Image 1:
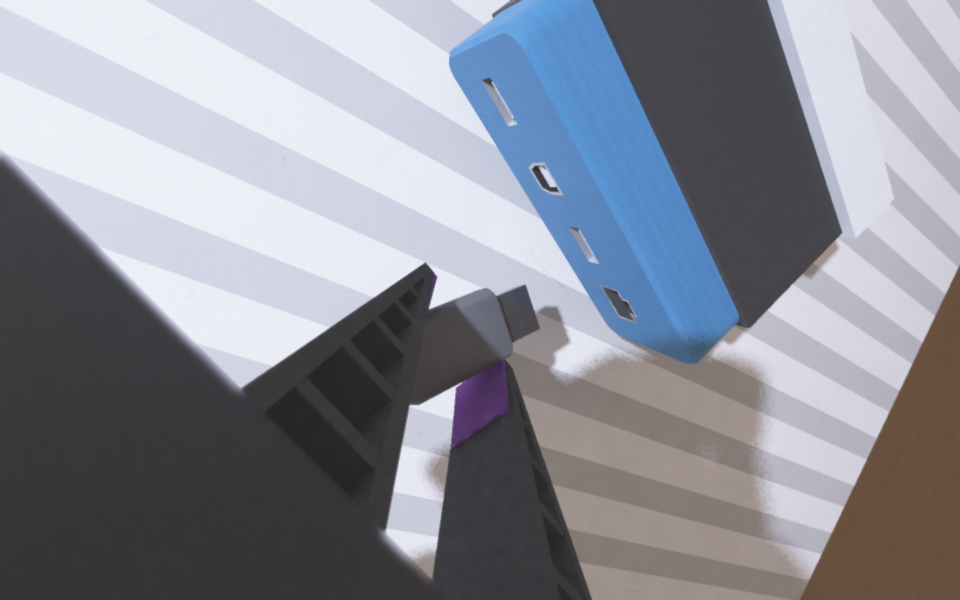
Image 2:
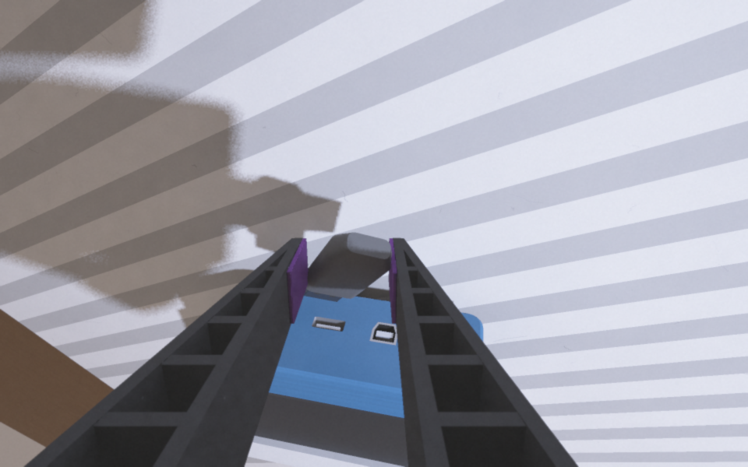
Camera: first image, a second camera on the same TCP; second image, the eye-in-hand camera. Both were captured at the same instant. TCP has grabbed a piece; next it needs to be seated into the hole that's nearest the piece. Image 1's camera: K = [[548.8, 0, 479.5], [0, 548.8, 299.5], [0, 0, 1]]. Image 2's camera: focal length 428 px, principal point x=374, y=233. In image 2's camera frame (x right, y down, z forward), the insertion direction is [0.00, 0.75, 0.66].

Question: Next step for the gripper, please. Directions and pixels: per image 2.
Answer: Swing the piece's tail end 17.0° to the left and 28.3° further from the camera, pivoting on its tip. Turn it 11.0° clockwise, as seen from its tail end. Shift the piece 1.4 mm to the right and 5.4 mm further from the camera. Then push it straight in.
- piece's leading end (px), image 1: x=527, y=307
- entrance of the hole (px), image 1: x=583, y=245
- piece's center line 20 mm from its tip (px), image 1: x=470, y=334
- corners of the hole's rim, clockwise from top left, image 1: x=567, y=226, x=578, y=228, x=599, y=264, x=588, y=261
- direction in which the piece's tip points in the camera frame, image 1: [0.72, -0.30, 0.63]
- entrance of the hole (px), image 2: x=328, y=323
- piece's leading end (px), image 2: x=321, y=292
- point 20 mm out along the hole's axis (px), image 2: x=324, y=289
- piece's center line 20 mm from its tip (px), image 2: x=338, y=275
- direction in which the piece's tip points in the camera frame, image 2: [-0.37, 0.38, 0.85]
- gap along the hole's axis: 24.7 mm
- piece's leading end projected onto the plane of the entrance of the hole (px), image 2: x=326, y=335
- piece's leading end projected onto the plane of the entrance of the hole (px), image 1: x=594, y=246
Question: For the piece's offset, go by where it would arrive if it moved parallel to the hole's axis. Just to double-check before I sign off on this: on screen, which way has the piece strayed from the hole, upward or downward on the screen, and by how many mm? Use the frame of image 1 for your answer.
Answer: Downward, 2.1 mm
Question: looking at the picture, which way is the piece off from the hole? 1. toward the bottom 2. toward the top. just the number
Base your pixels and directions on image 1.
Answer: 1
